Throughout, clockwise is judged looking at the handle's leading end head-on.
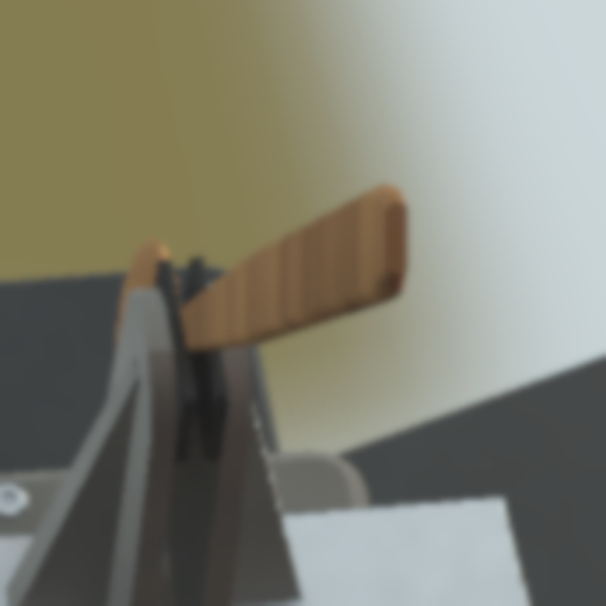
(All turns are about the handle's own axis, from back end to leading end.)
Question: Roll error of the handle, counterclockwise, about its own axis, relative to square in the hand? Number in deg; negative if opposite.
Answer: -6.1
